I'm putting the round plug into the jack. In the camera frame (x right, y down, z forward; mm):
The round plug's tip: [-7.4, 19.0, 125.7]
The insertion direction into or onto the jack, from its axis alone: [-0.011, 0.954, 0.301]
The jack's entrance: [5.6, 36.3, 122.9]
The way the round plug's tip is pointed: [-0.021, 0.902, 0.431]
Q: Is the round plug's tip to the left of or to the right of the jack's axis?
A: Left
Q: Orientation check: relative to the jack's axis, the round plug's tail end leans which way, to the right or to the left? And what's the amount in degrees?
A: 0.6 degrees right
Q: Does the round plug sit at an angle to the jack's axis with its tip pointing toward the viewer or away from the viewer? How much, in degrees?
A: 8.0 degrees away
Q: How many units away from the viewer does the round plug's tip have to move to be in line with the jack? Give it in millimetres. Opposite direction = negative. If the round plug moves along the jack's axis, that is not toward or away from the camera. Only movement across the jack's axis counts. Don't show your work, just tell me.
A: -7.9
